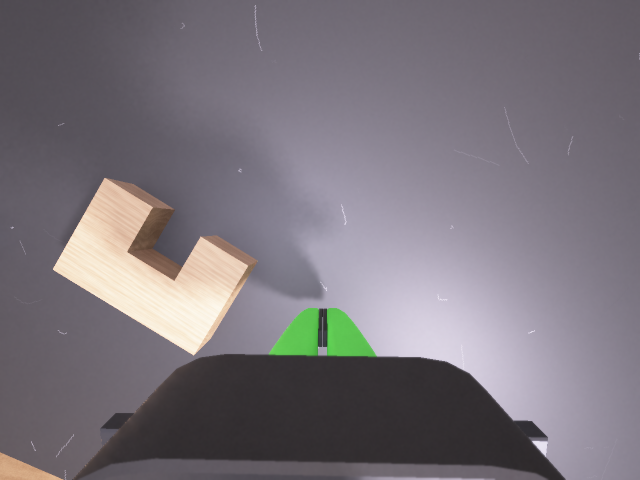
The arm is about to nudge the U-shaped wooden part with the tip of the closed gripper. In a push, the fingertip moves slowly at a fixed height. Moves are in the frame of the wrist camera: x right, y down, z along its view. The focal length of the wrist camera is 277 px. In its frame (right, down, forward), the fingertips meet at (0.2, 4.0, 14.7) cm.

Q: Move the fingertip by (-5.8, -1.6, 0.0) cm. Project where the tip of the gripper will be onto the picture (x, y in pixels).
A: (214, 285)

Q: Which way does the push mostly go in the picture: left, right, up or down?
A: left

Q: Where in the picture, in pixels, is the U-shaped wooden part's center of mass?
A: (159, 269)

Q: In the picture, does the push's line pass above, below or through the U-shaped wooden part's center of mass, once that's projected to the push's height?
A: Through it

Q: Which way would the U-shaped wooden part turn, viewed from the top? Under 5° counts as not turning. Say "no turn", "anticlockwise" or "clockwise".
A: no turn
